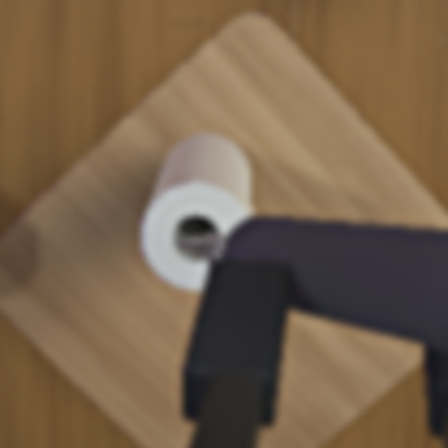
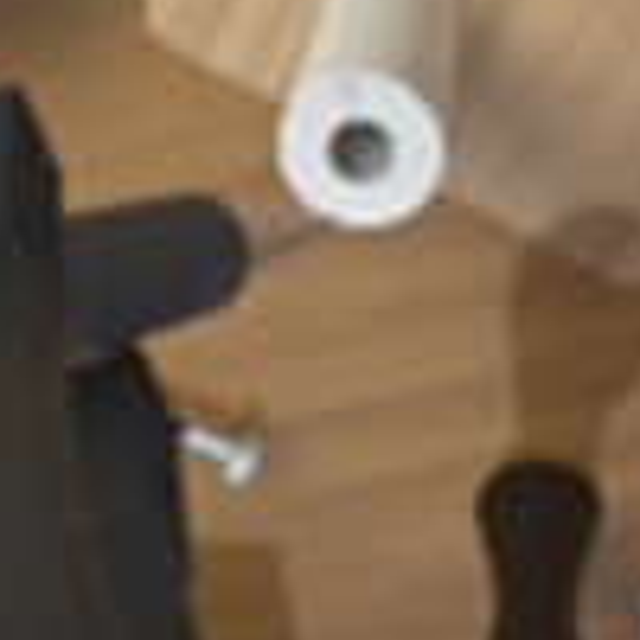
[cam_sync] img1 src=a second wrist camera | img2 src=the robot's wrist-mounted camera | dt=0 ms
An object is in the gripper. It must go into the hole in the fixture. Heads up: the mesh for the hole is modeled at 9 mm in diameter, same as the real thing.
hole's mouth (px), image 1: (196,238)
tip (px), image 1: (181,244)
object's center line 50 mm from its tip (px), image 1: (319,268)
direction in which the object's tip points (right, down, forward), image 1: [-0.50, 0.03, 0.87]
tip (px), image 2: (334,219)
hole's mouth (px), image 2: (361,151)
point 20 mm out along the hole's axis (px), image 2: (344,224)
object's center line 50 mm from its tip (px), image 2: (93,280)
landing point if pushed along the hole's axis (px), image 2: (346,171)
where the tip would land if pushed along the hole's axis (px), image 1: (185,224)
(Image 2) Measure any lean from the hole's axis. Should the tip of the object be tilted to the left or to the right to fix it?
The tip should be tilted to the left.
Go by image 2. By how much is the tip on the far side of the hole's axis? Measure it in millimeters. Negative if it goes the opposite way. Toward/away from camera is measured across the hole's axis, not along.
3.0
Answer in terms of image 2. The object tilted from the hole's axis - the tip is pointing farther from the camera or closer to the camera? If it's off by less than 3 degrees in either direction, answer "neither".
farther
